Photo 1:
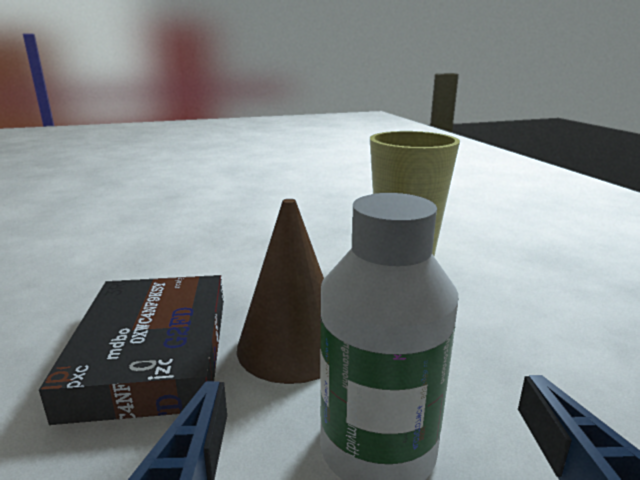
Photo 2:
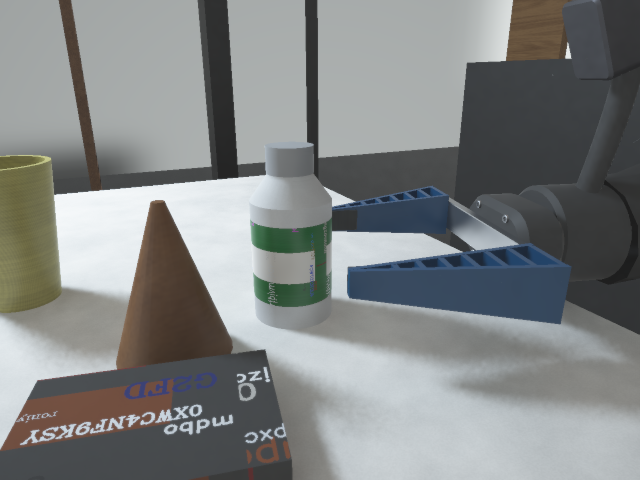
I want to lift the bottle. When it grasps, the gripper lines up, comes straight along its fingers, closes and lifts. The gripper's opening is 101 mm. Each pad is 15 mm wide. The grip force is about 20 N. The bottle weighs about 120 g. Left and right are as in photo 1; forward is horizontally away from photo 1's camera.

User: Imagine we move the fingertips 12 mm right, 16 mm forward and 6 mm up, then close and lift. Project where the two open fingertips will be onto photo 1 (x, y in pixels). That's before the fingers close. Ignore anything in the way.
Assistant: (266, 355) and (539, 350)

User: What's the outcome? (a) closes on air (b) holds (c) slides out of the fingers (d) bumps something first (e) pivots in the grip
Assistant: b
